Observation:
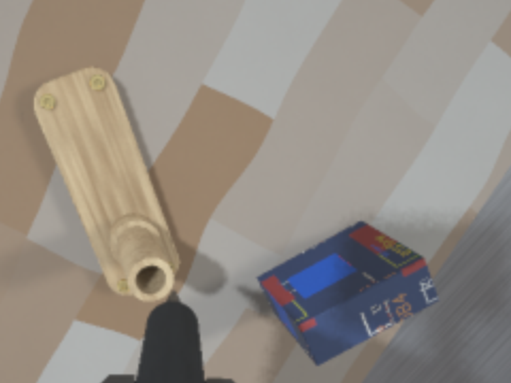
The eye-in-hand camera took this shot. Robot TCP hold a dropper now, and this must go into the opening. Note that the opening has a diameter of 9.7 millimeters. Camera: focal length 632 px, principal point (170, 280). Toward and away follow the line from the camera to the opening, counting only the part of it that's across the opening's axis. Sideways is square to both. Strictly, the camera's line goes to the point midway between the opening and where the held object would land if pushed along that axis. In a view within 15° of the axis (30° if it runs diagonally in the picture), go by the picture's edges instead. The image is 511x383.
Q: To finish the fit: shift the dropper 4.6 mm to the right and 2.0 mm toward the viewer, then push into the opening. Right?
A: Not yet. That move goes the wrong way. Swing the dropper's back end 6° to the right and 13° away from the viewer, pivoting on its tip. Move the dropper 4.6 mm to the left and 2.0 mm toward the viewer. Then push it straight in.
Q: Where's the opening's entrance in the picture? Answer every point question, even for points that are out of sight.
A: (150, 279)
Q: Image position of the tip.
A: (173, 293)
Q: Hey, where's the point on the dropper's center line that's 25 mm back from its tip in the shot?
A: (172, 315)
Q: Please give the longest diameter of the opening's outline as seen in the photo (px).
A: 31
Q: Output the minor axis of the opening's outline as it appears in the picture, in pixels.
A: 29
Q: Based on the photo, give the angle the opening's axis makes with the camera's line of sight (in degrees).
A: 23
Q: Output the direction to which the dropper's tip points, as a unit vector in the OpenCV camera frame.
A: [0.01, -0.21, 0.98]
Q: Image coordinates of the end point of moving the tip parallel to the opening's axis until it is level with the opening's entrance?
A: (166, 279)
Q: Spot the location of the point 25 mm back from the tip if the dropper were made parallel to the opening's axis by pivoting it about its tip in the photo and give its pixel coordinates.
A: (191, 329)
